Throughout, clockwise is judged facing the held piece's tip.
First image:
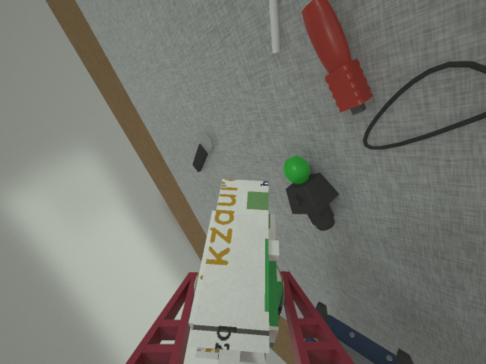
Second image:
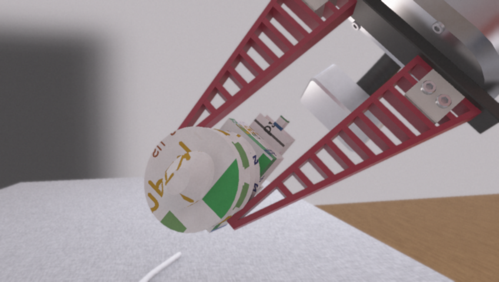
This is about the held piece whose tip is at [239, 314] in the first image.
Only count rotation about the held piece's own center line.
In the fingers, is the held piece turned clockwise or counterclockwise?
counterclockwise
